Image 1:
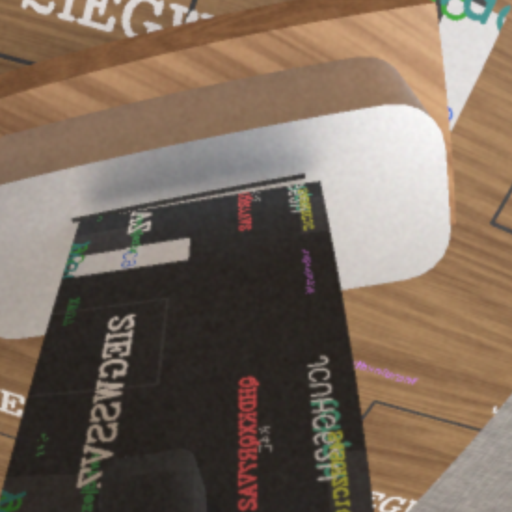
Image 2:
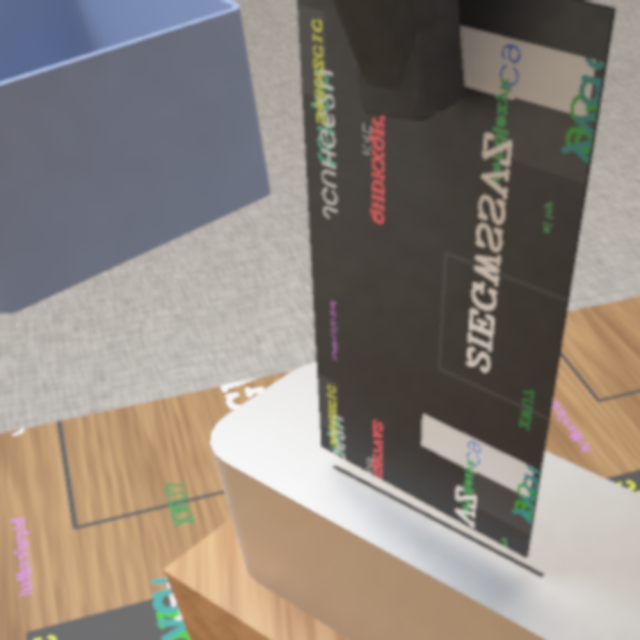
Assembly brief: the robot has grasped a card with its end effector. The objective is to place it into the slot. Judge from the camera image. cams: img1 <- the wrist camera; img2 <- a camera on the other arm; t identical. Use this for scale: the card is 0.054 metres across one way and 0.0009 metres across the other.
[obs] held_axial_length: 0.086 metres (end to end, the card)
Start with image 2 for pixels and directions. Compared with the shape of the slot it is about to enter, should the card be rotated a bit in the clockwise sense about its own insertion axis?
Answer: No
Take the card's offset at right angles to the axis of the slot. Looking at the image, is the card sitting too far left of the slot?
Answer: Yes
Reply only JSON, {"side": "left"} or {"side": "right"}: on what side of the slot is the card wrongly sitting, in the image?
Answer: {"side": "left"}
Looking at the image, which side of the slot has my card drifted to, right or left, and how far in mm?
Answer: Left, 3 mm
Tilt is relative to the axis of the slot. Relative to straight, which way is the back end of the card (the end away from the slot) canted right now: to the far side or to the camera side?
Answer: Far side
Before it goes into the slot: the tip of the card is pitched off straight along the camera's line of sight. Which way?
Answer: Toward the lens
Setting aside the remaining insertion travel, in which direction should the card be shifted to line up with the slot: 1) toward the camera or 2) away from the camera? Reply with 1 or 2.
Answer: 1
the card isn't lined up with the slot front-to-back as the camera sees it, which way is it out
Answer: back, away from the camera
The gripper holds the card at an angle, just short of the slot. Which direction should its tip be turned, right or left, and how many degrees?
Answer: Right, 4 degrees
